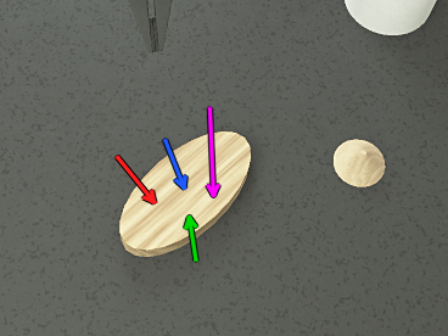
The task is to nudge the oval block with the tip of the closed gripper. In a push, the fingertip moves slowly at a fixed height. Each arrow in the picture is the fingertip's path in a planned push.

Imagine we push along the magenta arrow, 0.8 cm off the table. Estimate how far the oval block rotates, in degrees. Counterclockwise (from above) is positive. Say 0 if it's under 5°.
-24
